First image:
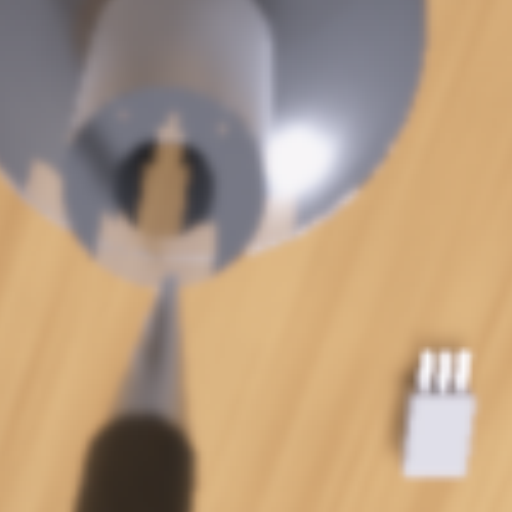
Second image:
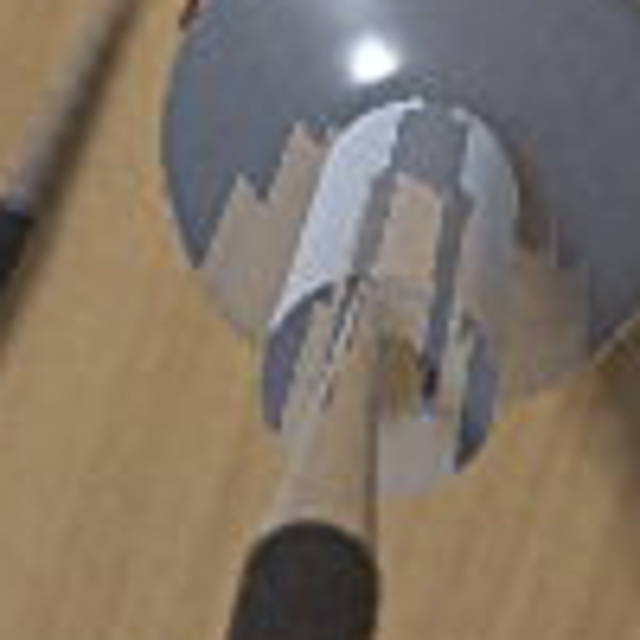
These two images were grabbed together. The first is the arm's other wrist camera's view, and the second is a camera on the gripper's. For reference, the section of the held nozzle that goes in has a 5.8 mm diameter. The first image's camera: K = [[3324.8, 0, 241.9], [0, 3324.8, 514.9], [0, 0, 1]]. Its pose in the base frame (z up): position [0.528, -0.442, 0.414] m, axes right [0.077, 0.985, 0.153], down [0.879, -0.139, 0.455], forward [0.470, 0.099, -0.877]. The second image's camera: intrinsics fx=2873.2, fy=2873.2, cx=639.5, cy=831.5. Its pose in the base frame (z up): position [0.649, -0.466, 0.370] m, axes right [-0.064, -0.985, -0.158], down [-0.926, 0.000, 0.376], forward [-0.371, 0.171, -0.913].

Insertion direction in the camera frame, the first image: [0.01, -0.36, 0.93]
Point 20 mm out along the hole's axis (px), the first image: (153,277)
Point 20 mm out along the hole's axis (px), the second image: (350,521)
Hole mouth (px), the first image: (164,188)
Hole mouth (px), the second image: (379,388)
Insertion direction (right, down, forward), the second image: [-0.01, -0.48, 0.88]
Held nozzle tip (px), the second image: (367,293)
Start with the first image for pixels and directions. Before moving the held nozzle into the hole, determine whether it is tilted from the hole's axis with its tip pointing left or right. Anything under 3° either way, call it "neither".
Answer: neither
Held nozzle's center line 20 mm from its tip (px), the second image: (341,428)
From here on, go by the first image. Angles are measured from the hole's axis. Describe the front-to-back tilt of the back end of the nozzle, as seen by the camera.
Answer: Leaning toward the camera
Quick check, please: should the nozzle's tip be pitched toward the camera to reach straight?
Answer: Yes
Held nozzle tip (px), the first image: (170,281)
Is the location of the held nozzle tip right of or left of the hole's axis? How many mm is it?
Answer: 1.1 mm right
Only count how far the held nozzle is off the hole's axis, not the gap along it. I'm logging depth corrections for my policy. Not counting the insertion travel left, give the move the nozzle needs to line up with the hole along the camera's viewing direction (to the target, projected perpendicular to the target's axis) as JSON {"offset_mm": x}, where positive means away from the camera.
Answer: {"offset_mm": -6.0}
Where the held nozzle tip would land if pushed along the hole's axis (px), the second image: (368,287)
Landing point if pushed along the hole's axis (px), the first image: (171,276)
